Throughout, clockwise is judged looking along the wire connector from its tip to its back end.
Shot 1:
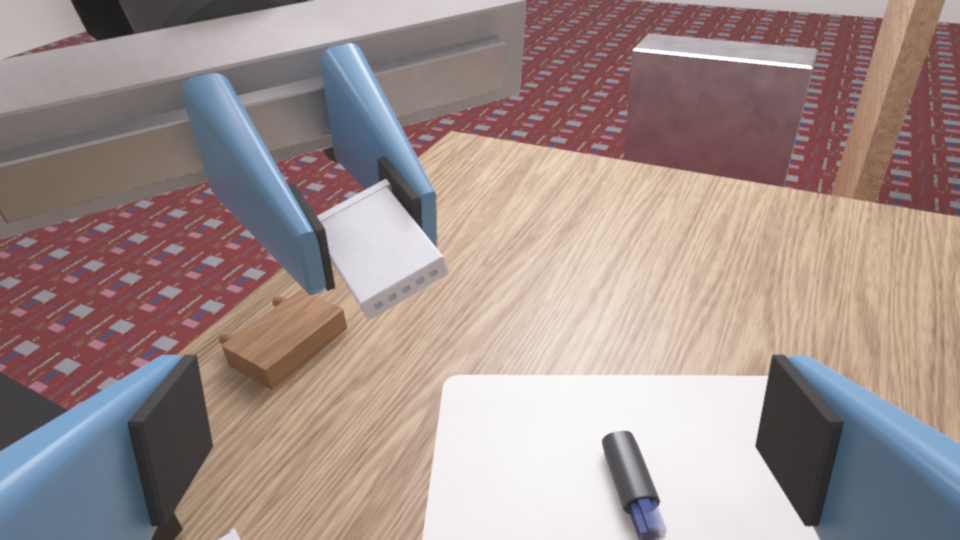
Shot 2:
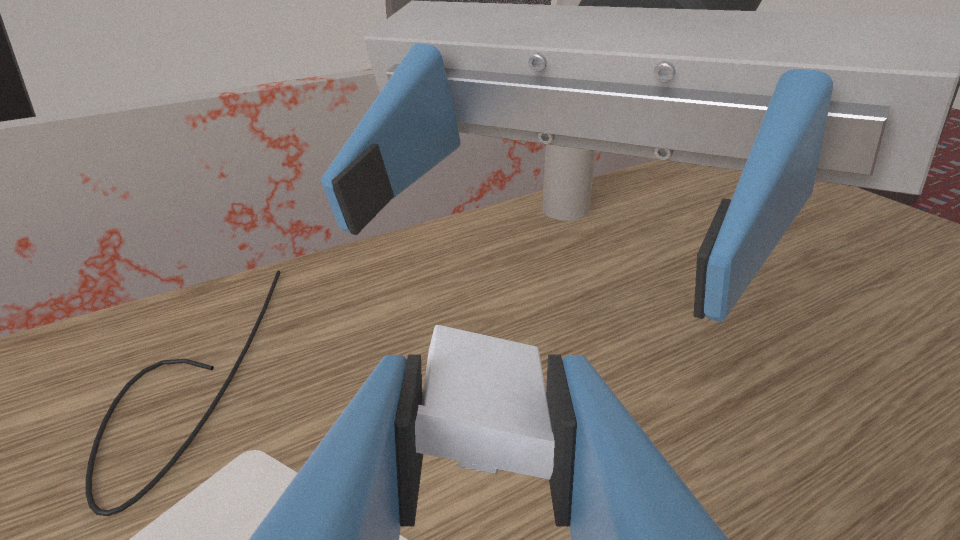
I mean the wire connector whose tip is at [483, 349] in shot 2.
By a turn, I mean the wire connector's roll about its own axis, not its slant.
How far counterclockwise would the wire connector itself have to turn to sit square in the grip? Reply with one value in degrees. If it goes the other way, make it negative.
-14

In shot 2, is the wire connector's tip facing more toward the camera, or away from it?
away
